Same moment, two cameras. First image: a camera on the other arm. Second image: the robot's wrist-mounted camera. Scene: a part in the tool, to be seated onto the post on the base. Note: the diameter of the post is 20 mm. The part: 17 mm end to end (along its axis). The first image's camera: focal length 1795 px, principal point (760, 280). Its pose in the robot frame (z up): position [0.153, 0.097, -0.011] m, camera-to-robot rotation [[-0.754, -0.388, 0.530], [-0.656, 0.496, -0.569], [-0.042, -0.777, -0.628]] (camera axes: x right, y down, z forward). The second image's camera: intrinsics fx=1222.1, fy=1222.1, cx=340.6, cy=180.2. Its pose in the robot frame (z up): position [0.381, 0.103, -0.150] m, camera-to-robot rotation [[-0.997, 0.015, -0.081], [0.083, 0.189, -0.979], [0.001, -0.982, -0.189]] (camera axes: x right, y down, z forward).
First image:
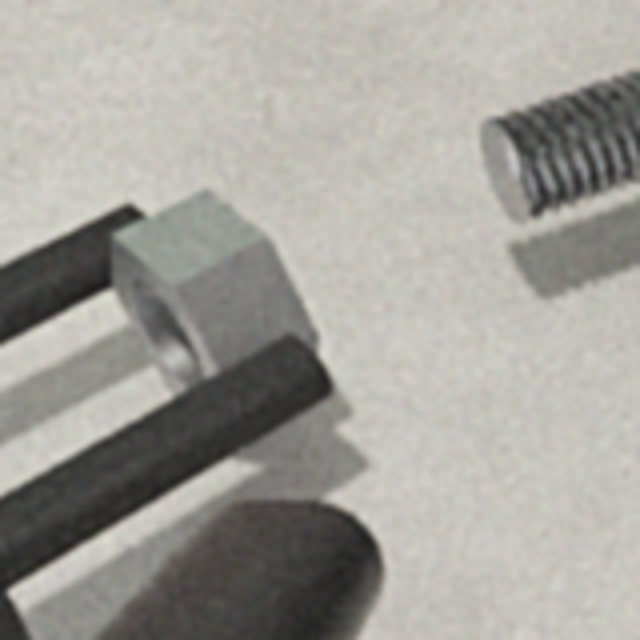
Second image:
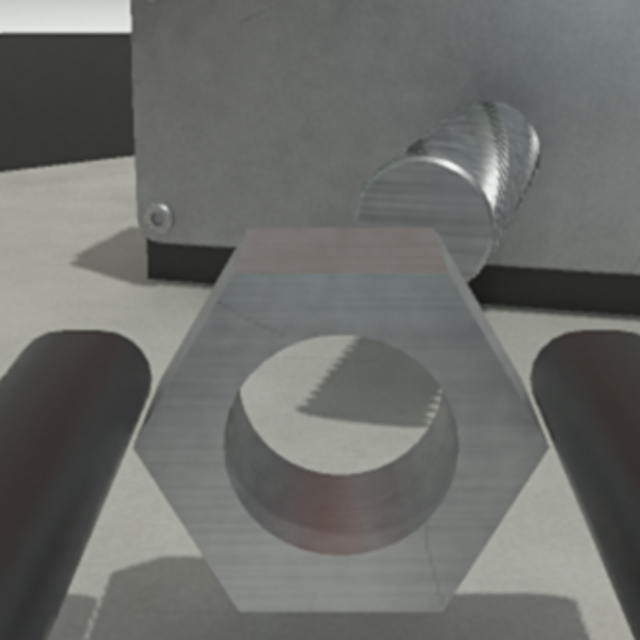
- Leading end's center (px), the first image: (260, 288)
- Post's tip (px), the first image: (500, 173)
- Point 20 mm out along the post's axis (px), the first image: (389, 211)
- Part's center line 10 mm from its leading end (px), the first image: (207, 317)
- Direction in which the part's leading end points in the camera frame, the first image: [0.72, -0.47, 0.52]
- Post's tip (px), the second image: (423, 227)
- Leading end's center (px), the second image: (341, 379)
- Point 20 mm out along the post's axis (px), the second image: (391, 263)
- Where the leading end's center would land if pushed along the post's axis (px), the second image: (422, 271)
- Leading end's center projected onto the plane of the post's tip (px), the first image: (505, 202)
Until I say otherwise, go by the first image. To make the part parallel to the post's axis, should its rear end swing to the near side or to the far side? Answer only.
Far side
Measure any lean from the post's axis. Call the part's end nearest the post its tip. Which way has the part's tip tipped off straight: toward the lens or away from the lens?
Away from the lens, by 12°.
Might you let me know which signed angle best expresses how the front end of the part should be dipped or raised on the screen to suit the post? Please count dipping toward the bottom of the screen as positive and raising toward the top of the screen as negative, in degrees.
+9°
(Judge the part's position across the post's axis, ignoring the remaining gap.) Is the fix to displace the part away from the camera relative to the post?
No
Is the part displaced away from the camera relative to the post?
Yes
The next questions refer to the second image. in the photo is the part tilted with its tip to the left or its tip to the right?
left
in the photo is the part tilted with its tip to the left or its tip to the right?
left
